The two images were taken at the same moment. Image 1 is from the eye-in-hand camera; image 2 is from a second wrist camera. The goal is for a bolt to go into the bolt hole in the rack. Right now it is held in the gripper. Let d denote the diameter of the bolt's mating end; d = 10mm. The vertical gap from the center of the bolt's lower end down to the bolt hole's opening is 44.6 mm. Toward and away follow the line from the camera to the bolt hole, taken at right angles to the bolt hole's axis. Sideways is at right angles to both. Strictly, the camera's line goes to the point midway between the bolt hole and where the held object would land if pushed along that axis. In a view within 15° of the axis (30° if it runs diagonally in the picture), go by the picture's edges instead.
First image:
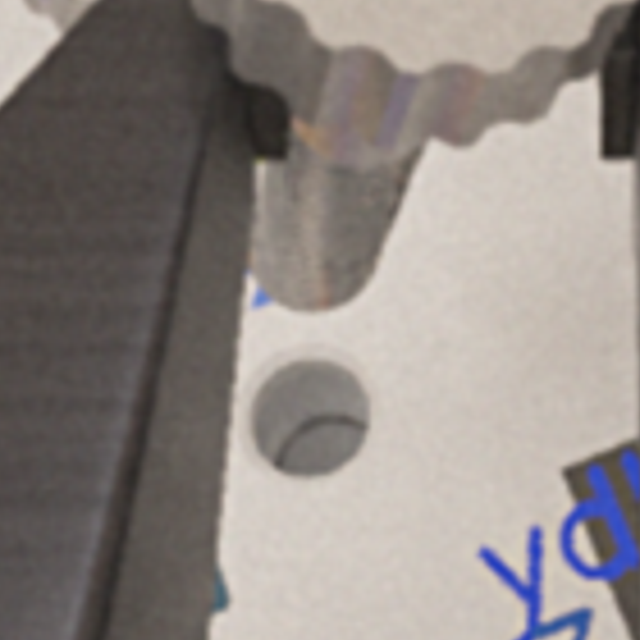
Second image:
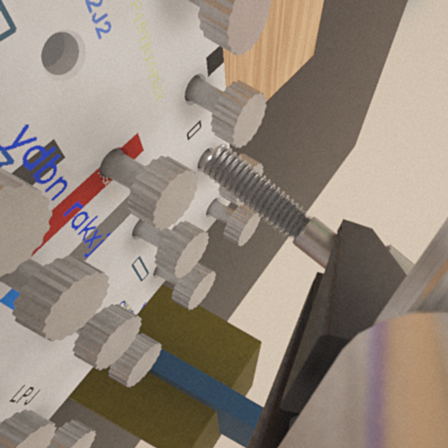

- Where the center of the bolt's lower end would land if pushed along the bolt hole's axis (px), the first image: (361, 410)
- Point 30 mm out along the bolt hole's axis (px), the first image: (269, 316)
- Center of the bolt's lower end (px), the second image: (213, 157)
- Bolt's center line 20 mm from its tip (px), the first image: (342, 153)
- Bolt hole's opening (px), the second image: (64, 56)
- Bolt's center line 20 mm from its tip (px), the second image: (273, 206)
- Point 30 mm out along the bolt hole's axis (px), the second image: (165, 114)
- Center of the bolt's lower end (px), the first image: (311, 251)

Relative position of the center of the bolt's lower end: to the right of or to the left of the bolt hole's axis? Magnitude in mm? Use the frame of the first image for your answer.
4.6 mm right

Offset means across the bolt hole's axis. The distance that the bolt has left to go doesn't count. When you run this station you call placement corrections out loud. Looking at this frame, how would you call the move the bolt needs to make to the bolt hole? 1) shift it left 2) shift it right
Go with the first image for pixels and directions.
1
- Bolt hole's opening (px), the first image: (308, 414)

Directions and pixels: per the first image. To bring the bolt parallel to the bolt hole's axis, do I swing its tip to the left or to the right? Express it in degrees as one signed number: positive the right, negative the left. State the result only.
11

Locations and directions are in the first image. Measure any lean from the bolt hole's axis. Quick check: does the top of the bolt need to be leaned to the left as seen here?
Yes.
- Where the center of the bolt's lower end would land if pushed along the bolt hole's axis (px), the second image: (66, 73)
